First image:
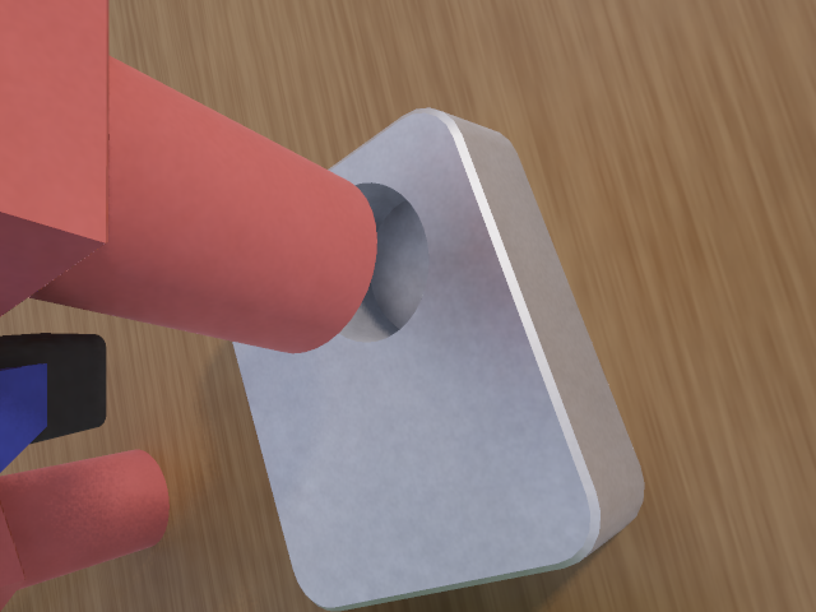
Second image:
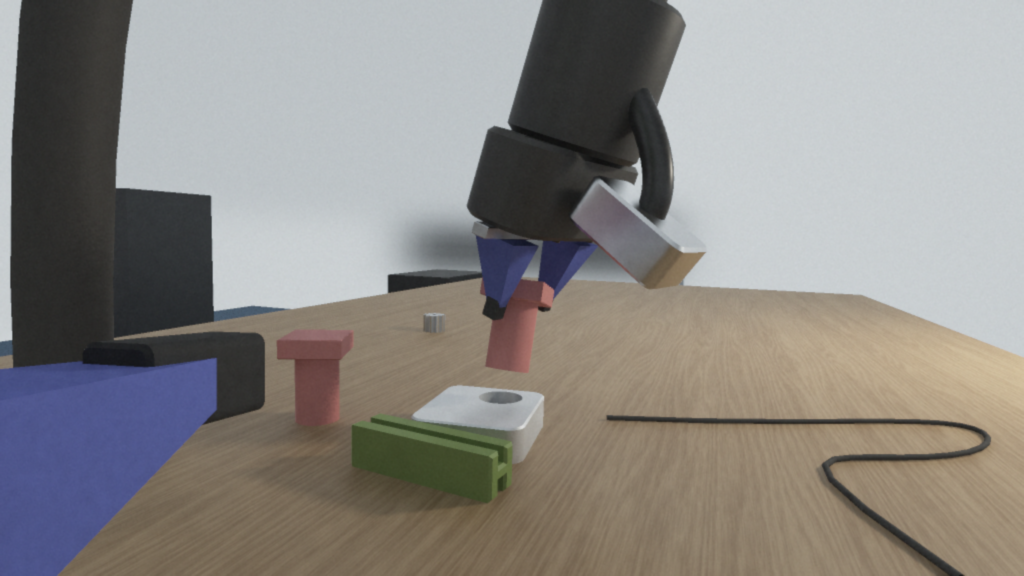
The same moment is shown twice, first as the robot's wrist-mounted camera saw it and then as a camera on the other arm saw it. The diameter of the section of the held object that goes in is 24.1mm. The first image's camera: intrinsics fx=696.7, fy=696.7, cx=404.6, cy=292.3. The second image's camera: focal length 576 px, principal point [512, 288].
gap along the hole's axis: 17 mm
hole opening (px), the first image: [363, 262]
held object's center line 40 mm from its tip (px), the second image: [517, 297]
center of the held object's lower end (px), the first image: [305, 262]
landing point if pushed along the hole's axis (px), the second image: [505, 399]
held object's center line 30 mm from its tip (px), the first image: [88, 184]
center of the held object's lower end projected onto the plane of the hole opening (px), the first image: [384, 266]
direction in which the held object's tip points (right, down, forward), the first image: [0.60, 0.22, 0.77]
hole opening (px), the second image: [500, 397]
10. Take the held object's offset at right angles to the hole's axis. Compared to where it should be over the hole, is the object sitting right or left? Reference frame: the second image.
right
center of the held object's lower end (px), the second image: [506, 369]
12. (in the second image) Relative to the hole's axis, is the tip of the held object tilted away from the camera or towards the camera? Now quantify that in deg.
towards, 11°
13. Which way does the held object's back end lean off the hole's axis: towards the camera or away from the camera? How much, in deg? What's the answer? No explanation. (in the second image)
away, 11°
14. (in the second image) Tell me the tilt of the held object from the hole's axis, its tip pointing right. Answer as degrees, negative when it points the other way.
-7
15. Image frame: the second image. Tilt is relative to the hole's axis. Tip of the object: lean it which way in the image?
Right
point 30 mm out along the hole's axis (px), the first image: [199, 254]
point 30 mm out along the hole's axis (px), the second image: [502, 344]
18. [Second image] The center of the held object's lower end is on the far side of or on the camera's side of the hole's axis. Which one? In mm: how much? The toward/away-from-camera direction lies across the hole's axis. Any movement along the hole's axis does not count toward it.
camera's side, 3 mm
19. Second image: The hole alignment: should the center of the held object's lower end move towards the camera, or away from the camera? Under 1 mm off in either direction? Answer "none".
away
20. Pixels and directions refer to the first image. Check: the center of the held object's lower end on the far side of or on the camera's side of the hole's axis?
camera's side
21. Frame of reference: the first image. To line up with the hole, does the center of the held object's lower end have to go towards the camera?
no
